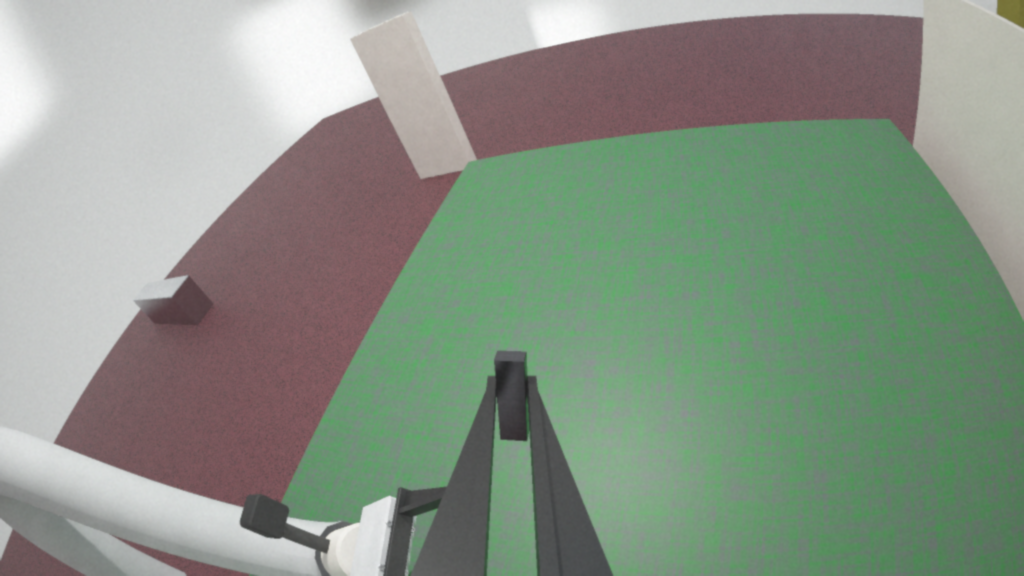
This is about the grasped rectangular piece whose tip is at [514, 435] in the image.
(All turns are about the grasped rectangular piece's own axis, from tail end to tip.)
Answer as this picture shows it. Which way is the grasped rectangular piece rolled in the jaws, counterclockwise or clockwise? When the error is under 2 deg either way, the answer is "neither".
Clockwise
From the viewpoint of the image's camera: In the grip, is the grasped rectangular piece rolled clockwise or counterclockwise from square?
Clockwise
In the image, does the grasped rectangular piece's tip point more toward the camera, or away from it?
Away
